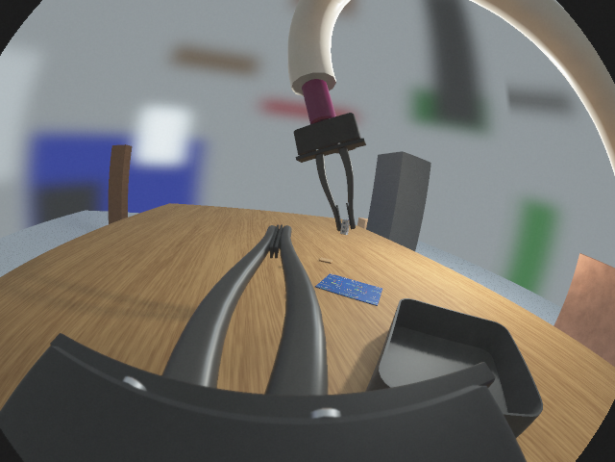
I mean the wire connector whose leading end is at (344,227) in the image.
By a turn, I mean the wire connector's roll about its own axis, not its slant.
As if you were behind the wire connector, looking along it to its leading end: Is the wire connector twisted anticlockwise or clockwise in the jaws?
Anticlockwise
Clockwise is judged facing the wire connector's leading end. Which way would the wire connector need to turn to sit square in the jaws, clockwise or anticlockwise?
Anticlockwise
